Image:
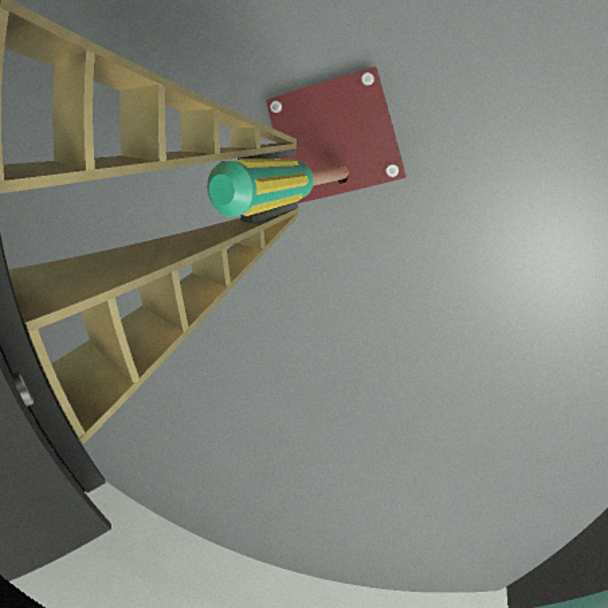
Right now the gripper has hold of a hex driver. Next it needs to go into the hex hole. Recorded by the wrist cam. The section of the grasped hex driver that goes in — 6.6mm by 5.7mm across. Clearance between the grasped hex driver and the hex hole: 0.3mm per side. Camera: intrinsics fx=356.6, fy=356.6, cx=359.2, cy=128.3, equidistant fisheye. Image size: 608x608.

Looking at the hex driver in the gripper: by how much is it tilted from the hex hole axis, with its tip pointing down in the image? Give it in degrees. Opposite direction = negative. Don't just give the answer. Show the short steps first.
Tip at (342,172)
50 mm back along its center line: (305,178)
If it were straight, that would be at (314,189)
The difference has a component of 11.1 px up in the image
At about 2.72 px/mm, that's 11.1 / 2.72 = 4.1 mm
Its rear end leans asin(4.1 / 50) = 5° that way, so its tip points down in the image
Final answer: 5

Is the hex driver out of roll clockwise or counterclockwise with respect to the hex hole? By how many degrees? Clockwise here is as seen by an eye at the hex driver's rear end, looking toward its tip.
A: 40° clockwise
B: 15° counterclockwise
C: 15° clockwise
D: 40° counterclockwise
C

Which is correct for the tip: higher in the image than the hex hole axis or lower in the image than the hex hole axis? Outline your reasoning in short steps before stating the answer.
Tip at (342,172), hex hole at (341,177)
Gap along the axis ≈ 9.2 mm
Pushed straight in, it lands at (346,170)
Its miss has a component of 7.5 px up in the image
Scale that way ≈ 1.89 px/mm
Offset = 7.5 / 1.89 = 4.0 mm
Final answer: Higher

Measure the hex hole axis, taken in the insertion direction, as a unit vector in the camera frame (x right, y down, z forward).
[0.16, -0.01, 0.99]

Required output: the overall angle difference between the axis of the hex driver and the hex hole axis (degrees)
6°
